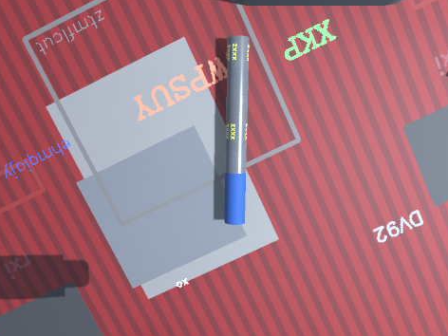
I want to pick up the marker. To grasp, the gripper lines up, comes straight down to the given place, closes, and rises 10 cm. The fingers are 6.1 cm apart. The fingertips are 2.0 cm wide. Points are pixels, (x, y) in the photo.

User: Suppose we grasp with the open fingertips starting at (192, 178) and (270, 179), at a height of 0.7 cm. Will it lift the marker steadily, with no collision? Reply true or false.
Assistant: true
